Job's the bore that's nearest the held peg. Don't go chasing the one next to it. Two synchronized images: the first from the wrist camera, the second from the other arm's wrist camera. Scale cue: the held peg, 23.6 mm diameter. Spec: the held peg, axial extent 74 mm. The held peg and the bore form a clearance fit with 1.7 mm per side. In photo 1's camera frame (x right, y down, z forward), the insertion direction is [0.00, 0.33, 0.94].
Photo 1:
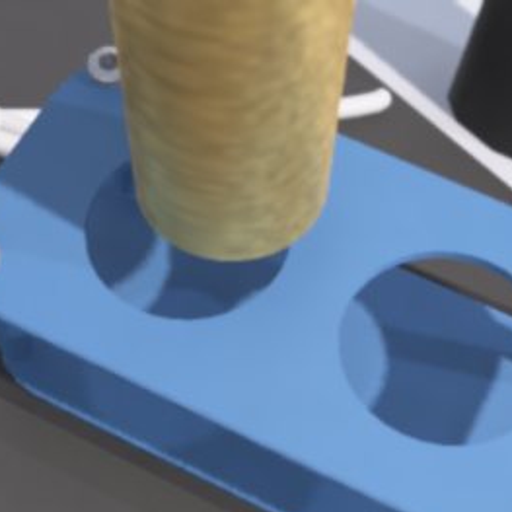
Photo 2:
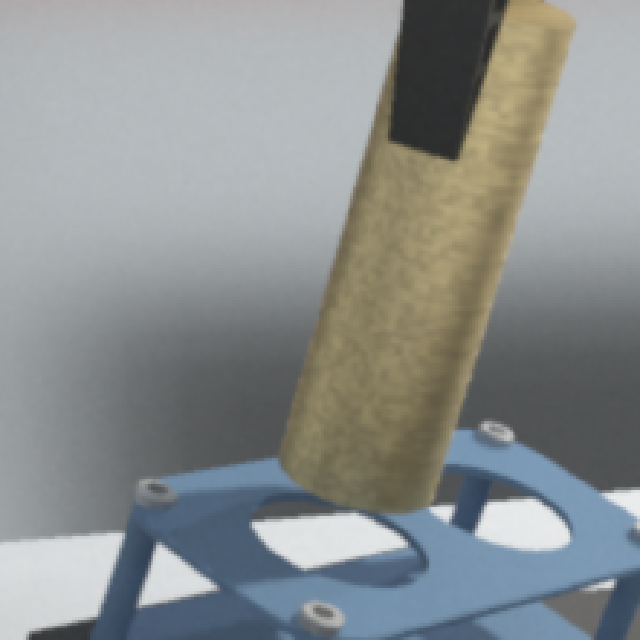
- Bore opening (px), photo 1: [188, 228]
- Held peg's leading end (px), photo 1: [231, 180]
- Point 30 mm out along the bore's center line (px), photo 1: [173, 47]
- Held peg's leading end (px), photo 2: [356, 476]
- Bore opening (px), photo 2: [340, 538]
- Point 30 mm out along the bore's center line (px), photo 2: [403, 355]
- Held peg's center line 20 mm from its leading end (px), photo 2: [392, 352]
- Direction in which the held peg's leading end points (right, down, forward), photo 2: [-0.28, 0.93, 0.25]
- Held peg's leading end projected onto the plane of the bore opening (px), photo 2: [340, 521]
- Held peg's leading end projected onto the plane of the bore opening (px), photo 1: [231, 218]
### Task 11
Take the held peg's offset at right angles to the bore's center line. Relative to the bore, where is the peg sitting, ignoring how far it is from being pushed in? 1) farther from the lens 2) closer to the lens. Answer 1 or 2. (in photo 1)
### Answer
1
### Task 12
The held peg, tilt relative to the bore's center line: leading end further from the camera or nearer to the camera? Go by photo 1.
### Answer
Nearer
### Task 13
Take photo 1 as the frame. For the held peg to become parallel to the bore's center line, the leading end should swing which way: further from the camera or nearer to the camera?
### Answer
Further
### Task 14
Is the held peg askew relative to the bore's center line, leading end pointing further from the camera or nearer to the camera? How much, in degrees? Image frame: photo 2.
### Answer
1 degree nearer
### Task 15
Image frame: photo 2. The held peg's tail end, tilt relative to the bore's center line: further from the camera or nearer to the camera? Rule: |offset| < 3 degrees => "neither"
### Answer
neither
